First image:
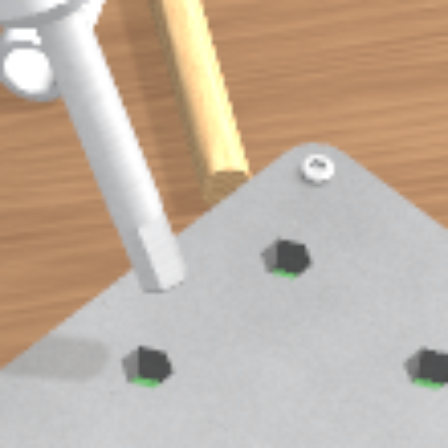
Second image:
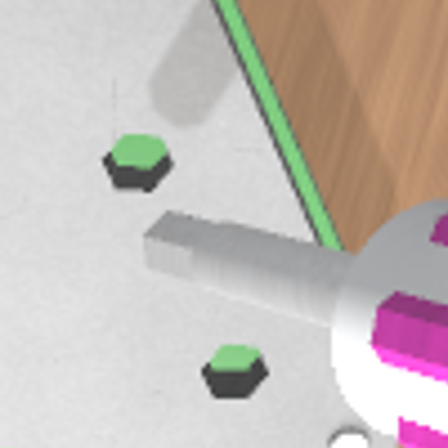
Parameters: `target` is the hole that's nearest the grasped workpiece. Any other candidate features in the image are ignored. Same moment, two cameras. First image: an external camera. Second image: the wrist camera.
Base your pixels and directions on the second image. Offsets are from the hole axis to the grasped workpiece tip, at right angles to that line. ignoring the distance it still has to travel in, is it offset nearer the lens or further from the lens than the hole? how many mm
further from the lens, 3.4 mm
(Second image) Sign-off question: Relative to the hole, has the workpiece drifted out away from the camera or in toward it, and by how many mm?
Out away from the camera, 3.4 mm
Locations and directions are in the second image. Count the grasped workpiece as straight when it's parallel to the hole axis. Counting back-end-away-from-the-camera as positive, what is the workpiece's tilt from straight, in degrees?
-14 degrees
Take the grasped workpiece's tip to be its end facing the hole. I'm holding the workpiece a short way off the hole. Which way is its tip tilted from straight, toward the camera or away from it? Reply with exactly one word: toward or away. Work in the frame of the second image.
away
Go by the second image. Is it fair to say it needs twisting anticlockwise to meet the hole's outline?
Yes
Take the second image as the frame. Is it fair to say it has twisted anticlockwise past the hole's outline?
No
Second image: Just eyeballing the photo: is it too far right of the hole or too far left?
It's too far right.
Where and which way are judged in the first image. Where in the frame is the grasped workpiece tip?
(165, 281)
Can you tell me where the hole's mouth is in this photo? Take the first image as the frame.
(146, 367)
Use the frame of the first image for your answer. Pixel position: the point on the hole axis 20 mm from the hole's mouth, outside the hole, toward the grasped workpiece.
(153, 266)
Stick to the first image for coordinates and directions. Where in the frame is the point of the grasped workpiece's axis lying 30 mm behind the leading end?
(83, 78)
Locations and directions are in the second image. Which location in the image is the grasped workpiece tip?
(169, 241)
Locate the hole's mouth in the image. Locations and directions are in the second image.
(138, 162)
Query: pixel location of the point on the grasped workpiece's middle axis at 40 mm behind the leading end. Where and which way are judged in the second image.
(404, 308)
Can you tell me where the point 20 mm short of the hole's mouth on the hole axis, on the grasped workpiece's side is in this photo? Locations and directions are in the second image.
(135, 245)
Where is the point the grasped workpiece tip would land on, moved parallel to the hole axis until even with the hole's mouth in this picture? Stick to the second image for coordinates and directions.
(169, 191)
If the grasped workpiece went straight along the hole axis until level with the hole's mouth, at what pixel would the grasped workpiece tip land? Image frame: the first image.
(161, 342)
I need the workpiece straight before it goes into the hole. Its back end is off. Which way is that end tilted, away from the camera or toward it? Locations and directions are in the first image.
Away from the camera.
